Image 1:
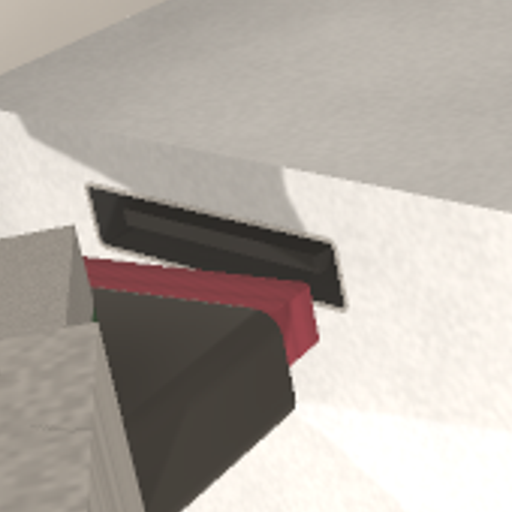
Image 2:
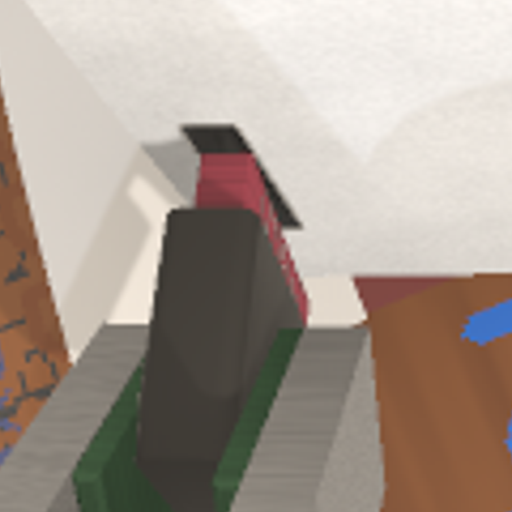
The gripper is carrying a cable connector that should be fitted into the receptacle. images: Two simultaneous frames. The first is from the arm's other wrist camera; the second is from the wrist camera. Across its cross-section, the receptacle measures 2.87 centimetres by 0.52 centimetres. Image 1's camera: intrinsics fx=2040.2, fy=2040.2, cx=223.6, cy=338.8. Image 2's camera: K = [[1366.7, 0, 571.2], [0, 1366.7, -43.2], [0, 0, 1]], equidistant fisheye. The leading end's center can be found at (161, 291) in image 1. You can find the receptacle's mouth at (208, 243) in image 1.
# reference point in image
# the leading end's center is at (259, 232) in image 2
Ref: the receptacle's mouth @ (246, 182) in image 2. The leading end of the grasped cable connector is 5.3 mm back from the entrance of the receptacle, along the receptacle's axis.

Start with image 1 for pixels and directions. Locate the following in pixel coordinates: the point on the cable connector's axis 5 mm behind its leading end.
(122, 321)

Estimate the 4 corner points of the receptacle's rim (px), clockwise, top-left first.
(87, 185), (332, 243), (345, 308), (101, 243)

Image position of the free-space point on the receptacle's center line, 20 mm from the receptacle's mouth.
(4, 354)

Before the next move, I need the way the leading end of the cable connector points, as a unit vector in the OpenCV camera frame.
[0.57, -0.47, 0.68]

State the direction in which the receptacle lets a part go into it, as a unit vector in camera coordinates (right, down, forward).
[0.73, -0.42, 0.54]

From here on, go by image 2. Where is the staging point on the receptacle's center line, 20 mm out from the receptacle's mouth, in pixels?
(233, 379)

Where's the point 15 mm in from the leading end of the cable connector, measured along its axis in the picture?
(244, 371)

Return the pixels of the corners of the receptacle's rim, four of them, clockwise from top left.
(179, 126), (234, 125), (302, 228), (255, 228)

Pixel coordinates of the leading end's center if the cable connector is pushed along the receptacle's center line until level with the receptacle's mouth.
(262, 182)

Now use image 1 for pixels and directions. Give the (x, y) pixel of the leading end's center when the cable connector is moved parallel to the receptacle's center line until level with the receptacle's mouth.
(212, 263)

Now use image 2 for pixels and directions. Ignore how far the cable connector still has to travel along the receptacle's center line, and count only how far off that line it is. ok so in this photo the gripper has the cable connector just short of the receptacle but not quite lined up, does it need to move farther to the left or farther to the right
farther to the left

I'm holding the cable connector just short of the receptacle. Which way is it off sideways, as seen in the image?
Right.

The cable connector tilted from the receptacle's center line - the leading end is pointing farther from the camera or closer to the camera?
Farther

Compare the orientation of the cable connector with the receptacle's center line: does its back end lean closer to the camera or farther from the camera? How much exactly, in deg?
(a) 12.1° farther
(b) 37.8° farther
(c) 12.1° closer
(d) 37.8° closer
c

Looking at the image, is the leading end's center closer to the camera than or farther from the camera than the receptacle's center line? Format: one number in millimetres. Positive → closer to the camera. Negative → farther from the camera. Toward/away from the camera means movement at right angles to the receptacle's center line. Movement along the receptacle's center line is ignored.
0.4

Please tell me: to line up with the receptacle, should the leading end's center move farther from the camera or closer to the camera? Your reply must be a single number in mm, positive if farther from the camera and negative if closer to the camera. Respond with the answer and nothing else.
0.4
